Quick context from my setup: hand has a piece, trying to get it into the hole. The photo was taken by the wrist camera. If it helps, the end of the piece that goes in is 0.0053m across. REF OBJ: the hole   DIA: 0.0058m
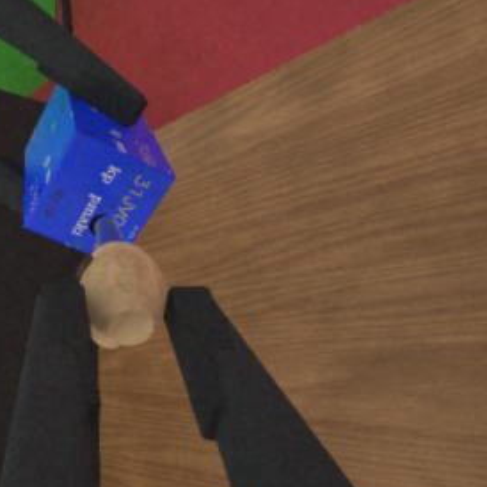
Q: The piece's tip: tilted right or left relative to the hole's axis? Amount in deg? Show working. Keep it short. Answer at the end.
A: Tip at (106, 225)
30 mm back along its center line: (125, 306)
If it were straight, that would be at (125, 306)
The difference has a component of 0.0 px right
At about 5.65 px/mm, that's 0.0 / 5.65 = 0.0 mm
Its tail end leans asin(0.0 / 30) = 0° that way
Final answer: 0°

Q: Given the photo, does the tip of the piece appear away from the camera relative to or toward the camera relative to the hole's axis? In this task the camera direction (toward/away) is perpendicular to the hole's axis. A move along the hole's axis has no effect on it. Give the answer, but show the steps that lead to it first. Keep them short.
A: Tip at (106, 225), hole at (101, 225)
Gap along the axis ≈ 7.4 mm
Pushed straight in, it lands at (102, 210)
Its miss has a component of 14.0 px toward the camera
Scale that way ≈ 3.75 px/mm
Offset = 14.0 / 3.75 = 3.7 mm
Final answer: Toward

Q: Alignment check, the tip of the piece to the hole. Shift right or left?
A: Left
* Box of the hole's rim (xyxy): [89, 214, 113, 236]
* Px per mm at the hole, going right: 4.3
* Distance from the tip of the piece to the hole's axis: 3.9 mm
